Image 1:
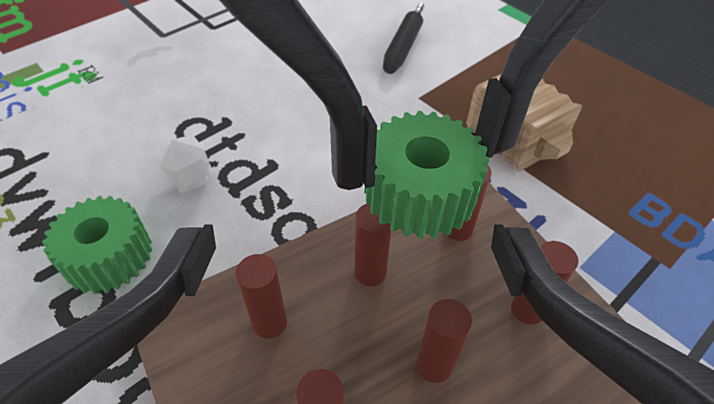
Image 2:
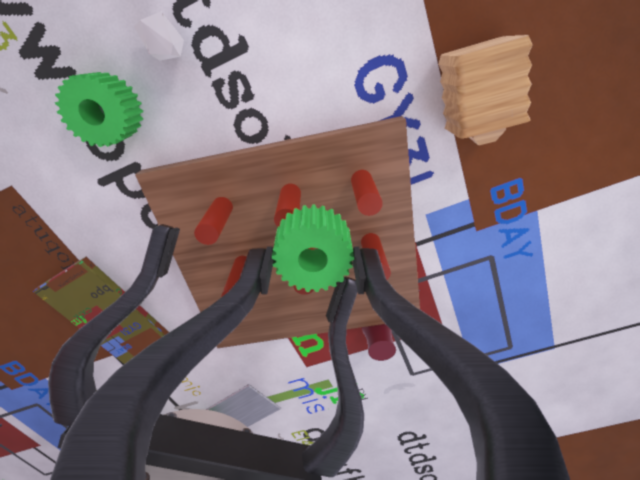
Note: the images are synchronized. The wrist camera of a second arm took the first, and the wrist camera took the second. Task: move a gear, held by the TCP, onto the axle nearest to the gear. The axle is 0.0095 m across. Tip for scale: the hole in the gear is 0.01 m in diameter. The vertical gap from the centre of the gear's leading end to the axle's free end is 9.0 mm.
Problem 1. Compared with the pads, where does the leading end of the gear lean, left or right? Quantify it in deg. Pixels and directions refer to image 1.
0 deg

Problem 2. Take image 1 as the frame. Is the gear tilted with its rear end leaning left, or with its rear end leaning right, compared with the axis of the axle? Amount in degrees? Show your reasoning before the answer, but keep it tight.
Leading end at (419, 192)
10 mm back along its center line: (425, 165)
If it were straight, that would be at (424, 164)
The difference has a component of 0.4 px right
At about 4.38 px/mm, that's 0.4 / 4.38 = 0.1 mm
Its rear end leans asin(0.1 / 10) = 1° that way, so its leading end points left
Final answer: Right, 1 deg

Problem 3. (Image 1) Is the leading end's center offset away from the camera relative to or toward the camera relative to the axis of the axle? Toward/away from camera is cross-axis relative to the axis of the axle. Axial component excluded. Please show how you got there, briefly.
Image 1: leading end at (419, 192), axle at (374, 216)
Image 2: leading end at (313, 238), axle at (286, 219)
Let g be the gap along the axis, d the offset away from image 1's camera, and s the offset to the right in image 1
s ≈ 10.7 mm
In image 1 it looks 6.6 mm out along the axis: 0.61 g + 0.79 d - 0.05 s = 6.6
In image 2 it looks 4.9 mm out along the axis: 0.45 g - 0.86 d + 0.24 s = 4.9
Solving: g = 9.1 mm, d = 2.0 mm
Final answer: Away

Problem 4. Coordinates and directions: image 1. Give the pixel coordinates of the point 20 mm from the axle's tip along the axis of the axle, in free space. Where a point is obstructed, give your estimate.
(377, 163)

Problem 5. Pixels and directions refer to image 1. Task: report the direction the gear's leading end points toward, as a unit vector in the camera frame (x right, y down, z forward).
[-0.02, 0.62, 0.79]

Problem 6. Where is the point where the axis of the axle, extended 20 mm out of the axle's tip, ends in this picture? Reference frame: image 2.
(281, 246)

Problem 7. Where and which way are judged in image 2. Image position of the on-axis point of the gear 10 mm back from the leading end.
(313, 252)

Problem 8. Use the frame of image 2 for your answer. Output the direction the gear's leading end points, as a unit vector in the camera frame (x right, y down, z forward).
[0.00, -0.50, 0.87]

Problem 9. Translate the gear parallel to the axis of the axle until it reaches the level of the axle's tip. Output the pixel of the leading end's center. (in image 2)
(313, 226)

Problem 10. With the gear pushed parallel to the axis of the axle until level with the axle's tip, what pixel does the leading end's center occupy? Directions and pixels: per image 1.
(416, 215)

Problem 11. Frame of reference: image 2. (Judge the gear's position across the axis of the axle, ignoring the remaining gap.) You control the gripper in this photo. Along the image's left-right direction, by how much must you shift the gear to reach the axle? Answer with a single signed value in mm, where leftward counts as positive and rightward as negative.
+10.8 mm
